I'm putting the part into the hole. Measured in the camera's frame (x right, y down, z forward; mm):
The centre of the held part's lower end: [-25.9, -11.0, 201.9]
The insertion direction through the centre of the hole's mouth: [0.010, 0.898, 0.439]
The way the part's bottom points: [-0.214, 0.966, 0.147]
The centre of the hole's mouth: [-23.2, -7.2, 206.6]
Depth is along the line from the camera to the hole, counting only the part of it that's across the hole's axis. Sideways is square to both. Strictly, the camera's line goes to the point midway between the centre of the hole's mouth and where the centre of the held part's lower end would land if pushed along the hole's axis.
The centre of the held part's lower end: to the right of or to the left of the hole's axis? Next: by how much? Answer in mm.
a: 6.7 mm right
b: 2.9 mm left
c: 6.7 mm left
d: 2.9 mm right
b

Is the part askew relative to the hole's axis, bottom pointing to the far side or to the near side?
near side

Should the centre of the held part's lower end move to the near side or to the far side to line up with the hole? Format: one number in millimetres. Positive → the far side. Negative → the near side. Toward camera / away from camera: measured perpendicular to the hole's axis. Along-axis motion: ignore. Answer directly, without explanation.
+2.1

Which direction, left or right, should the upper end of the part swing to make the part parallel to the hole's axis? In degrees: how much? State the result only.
15° left
